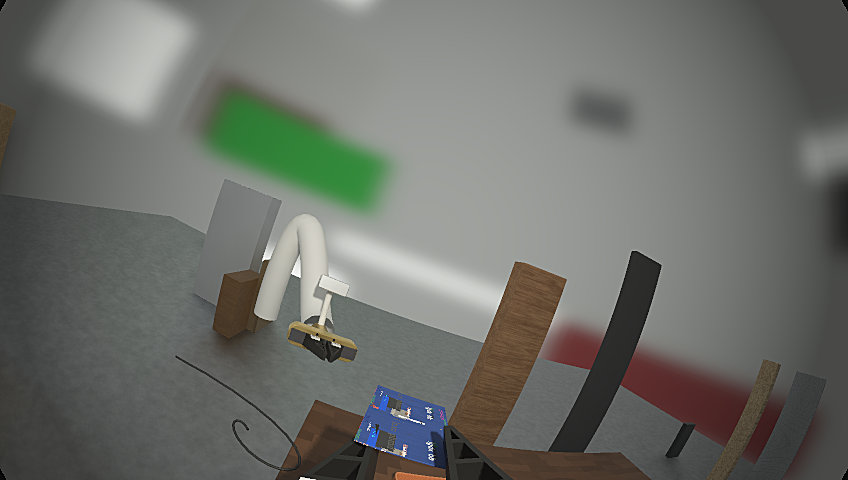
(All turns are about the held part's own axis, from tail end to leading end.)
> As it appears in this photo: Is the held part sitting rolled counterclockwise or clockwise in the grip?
Clockwise
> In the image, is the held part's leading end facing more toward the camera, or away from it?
Away
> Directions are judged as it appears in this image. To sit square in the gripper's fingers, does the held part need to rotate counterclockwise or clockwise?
Counterclockwise
